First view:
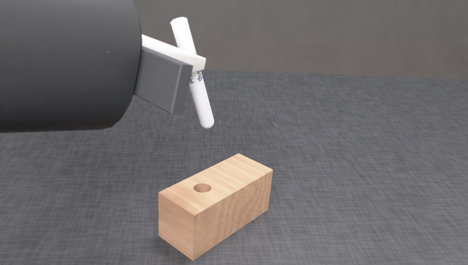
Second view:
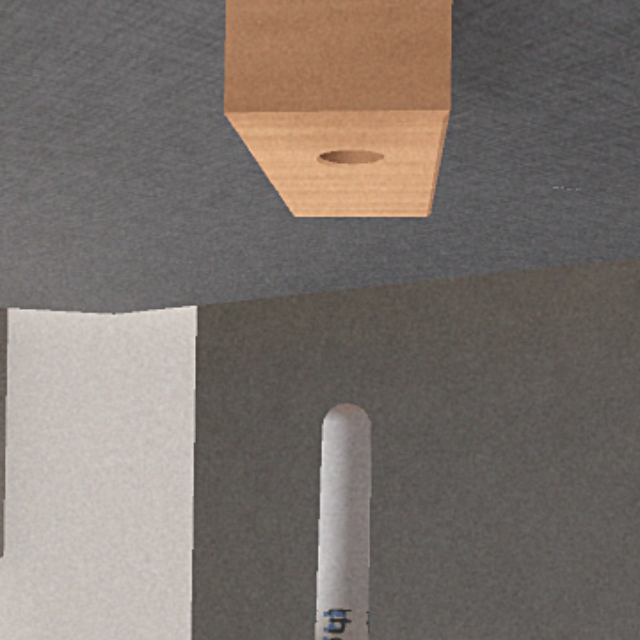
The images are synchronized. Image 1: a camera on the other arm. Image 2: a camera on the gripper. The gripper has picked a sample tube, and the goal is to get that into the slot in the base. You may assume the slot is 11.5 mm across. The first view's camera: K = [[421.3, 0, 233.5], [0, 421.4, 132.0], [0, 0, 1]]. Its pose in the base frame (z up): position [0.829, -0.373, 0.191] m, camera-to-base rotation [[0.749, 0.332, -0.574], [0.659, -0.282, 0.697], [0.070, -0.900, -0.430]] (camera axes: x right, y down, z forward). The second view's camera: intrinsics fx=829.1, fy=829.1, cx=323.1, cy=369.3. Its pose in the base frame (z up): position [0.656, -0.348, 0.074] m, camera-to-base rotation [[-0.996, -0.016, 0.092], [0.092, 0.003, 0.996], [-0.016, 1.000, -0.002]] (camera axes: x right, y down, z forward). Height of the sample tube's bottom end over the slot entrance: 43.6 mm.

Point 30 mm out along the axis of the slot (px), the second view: (349, 329)
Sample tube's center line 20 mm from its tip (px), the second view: (344, 516)
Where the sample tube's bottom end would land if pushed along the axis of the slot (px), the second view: (351, 163)
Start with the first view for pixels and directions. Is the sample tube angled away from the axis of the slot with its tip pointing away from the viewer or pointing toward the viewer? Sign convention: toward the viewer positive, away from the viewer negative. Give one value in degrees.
-14
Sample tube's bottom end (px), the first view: (208, 126)
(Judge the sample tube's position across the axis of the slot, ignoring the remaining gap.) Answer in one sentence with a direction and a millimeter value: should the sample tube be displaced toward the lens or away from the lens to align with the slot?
It should be displaced 1.9 mm toward the lens.
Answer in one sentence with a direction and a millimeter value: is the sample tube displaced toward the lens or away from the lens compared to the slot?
It is displaced 1.9 mm away from the lens.
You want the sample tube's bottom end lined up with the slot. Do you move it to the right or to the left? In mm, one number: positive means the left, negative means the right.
2.2
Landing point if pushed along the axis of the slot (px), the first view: (205, 185)
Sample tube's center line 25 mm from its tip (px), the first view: (199, 94)
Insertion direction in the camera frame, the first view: [-0.07, 0.90, 0.43]
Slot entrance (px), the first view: (202, 187)
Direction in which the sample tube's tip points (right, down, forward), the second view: [0.03, -0.94, 0.35]
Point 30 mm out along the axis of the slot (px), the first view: (204, 147)
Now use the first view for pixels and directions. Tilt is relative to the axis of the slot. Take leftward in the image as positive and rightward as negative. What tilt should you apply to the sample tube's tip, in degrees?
15°
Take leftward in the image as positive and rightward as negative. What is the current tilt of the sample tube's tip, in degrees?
-15°
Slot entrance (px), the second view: (351, 159)
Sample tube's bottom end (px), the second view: (347, 405)
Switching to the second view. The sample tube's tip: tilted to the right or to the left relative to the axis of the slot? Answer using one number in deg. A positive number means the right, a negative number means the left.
0
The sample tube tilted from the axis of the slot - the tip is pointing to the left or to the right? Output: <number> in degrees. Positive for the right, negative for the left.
0
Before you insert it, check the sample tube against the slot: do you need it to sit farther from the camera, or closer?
Closer
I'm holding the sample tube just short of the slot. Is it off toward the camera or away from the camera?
It's off away from the camera.
